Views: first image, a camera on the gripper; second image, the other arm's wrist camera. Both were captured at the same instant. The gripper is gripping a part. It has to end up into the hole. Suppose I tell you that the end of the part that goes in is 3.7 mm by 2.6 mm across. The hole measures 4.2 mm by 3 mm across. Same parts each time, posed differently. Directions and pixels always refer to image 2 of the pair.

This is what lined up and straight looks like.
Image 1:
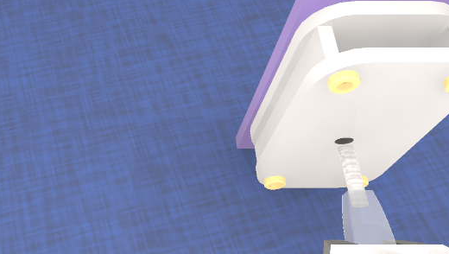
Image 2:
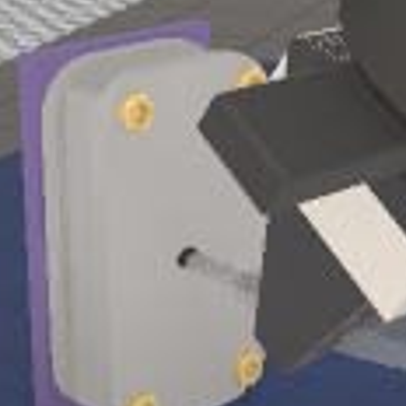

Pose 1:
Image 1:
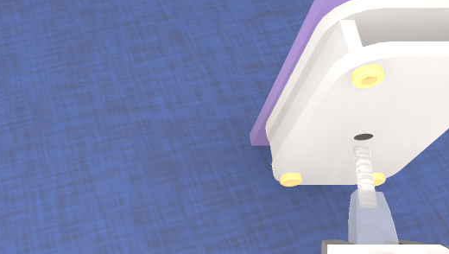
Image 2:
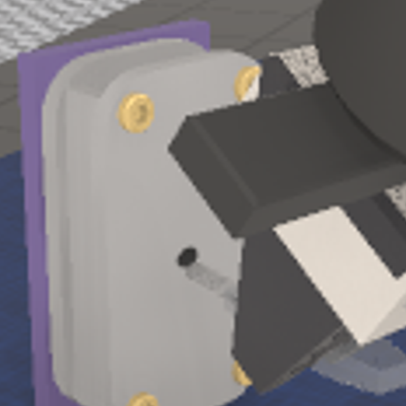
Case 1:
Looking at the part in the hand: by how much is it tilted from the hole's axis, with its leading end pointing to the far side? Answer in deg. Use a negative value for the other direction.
7
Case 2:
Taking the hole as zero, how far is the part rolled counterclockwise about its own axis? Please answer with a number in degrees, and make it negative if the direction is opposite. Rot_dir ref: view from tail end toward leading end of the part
0
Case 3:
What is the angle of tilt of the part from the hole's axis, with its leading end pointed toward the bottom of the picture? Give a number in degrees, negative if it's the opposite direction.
-4
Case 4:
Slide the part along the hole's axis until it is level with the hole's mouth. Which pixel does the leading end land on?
(185, 267)

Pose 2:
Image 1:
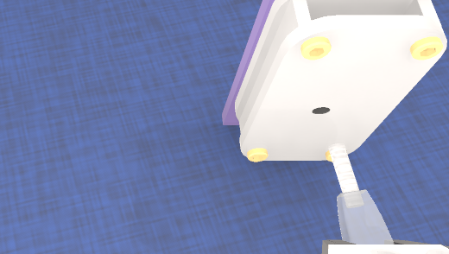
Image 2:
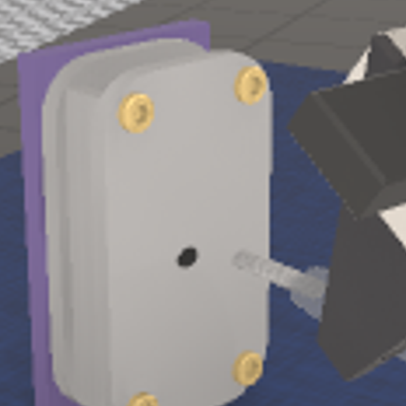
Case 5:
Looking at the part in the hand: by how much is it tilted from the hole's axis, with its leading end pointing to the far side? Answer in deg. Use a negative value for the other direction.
-8
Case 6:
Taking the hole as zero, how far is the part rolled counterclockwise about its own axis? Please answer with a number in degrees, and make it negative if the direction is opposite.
7
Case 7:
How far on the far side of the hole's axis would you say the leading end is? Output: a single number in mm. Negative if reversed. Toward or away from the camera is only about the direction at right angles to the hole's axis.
-2
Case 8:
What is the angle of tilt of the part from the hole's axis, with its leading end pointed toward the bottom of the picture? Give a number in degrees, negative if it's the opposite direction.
-1
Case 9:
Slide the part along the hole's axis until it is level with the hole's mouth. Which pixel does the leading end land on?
(187, 237)
